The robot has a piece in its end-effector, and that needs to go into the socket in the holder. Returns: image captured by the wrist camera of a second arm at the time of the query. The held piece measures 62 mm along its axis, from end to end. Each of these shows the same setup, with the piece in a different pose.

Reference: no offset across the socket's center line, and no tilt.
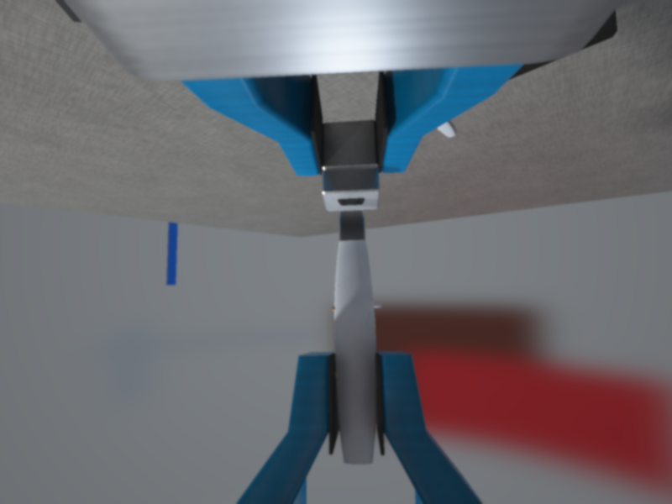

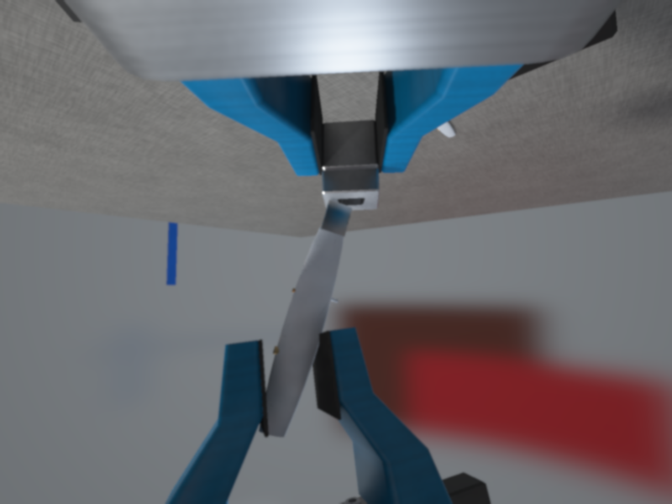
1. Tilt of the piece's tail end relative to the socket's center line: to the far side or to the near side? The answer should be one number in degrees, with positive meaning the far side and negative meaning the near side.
3
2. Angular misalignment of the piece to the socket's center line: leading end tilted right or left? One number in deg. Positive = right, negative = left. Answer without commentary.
16
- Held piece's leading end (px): (339, 205)

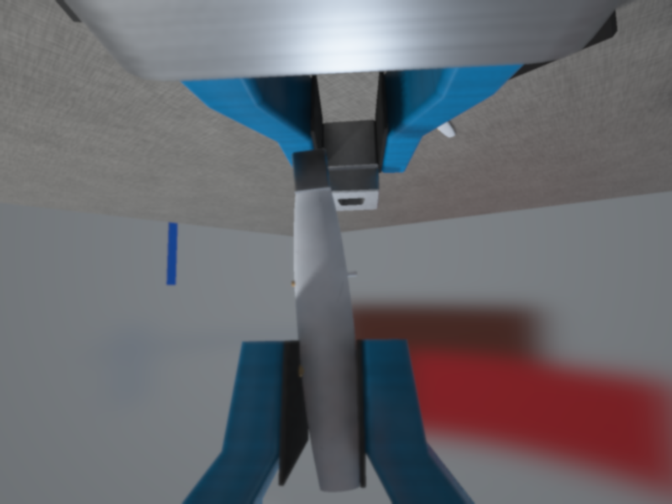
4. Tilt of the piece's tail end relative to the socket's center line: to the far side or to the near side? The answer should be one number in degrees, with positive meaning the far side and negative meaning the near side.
3
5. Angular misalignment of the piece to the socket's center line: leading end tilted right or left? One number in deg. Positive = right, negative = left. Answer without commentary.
-5
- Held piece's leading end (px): (310, 155)

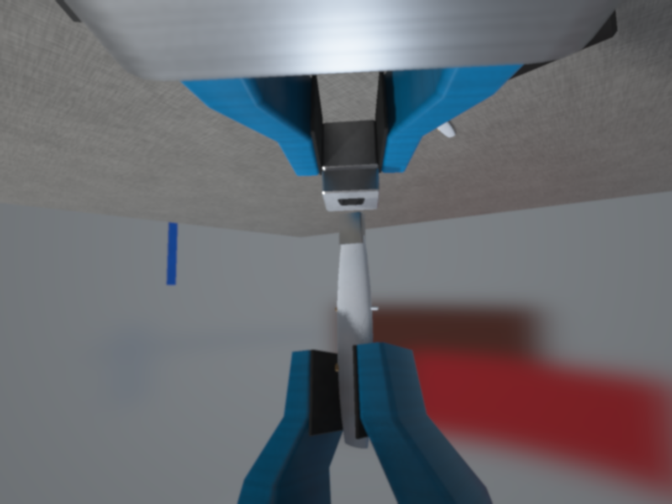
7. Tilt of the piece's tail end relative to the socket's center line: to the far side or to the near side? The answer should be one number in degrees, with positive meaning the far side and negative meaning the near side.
10
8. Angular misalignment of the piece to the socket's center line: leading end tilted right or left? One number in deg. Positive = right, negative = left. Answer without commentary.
1
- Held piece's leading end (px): (352, 214)

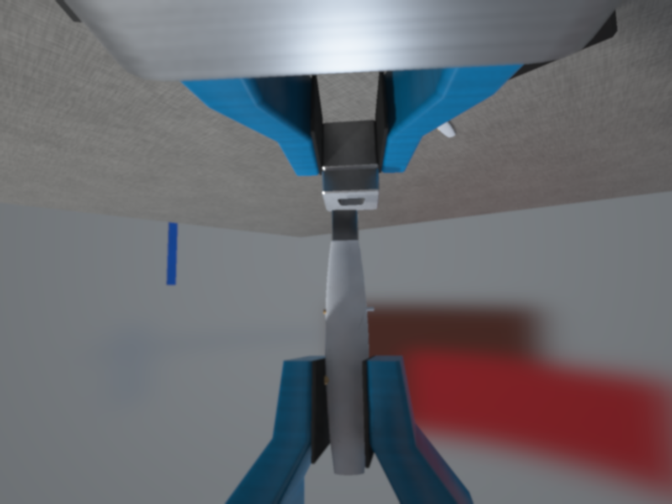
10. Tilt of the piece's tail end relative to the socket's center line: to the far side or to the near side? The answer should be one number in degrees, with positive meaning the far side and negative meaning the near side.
0
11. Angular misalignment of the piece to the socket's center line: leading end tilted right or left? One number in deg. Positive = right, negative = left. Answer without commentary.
0
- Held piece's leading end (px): (344, 212)

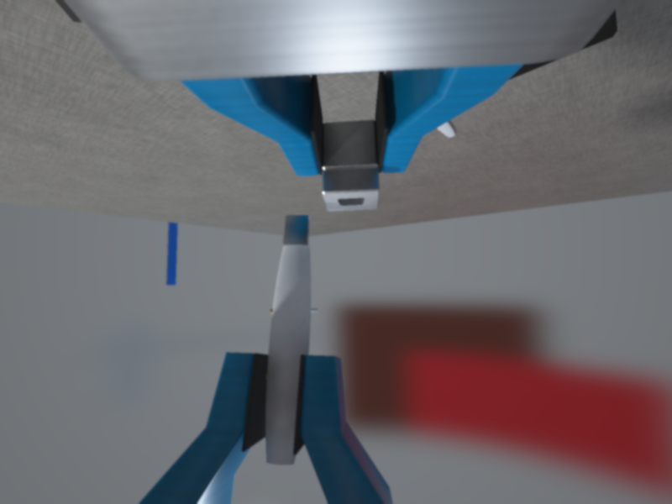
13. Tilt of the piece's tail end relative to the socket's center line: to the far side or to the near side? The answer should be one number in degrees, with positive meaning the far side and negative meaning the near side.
0
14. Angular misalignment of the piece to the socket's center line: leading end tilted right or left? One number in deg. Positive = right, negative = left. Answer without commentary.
3
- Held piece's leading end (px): (298, 217)

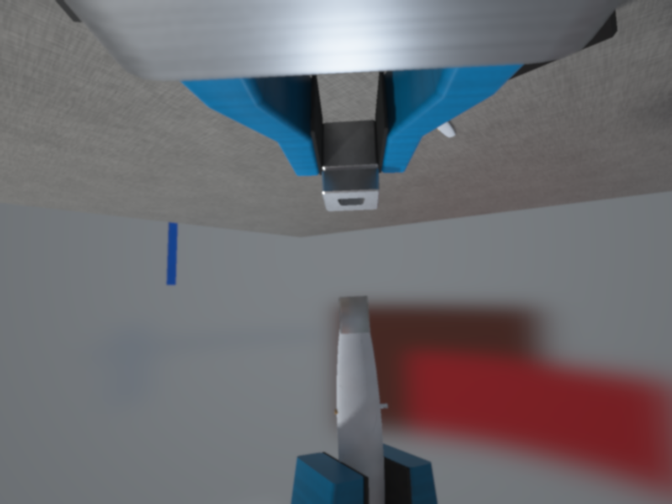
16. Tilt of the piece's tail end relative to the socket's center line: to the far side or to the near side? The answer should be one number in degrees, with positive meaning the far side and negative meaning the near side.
8
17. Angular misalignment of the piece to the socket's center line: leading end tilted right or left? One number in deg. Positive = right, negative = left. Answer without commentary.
-2
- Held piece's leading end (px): (352, 296)

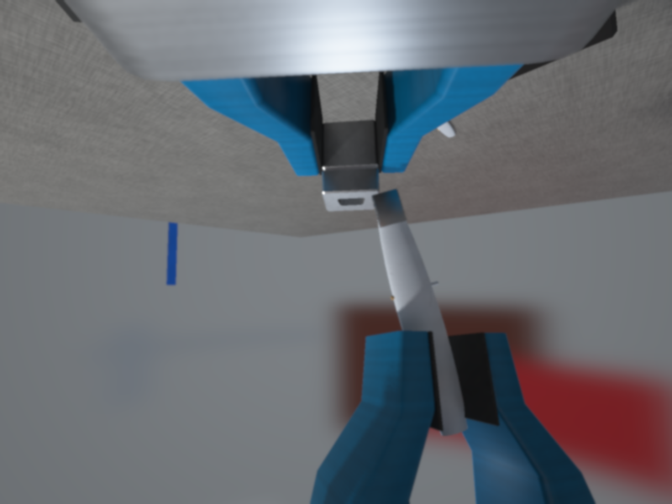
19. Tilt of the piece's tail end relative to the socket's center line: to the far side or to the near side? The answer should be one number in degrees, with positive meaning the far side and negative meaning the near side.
11
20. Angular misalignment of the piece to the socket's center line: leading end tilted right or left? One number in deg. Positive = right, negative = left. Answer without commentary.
-14
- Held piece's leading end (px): (383, 194)
